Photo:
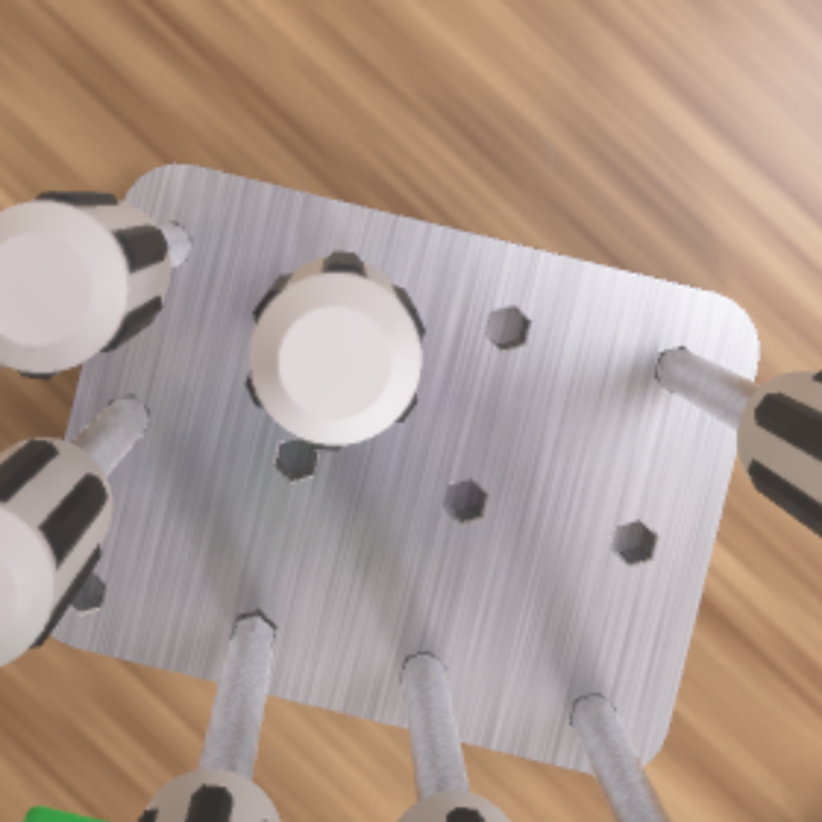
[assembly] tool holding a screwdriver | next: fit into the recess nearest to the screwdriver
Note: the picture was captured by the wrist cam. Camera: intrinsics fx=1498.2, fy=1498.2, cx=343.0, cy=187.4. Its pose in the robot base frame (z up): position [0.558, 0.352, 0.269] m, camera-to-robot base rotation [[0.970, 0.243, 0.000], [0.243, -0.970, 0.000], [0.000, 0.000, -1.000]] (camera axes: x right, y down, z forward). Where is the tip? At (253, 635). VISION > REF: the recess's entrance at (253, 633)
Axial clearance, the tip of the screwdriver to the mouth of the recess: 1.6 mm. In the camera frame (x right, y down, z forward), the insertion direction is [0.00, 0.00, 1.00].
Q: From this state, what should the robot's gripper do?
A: It's lined up and straight, so slide it straight in.
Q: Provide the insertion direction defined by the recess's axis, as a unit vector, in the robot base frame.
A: [0.00, 0.00, -1.00]
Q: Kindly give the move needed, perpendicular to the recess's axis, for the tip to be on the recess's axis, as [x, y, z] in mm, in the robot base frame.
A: [0.0, 0.0, 0.0]
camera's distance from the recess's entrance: 27.0 cm
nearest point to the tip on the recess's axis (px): (253, 635)
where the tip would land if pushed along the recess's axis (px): (253, 633)
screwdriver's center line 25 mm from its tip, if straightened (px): (243, 684)
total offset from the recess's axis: 0.0 mm
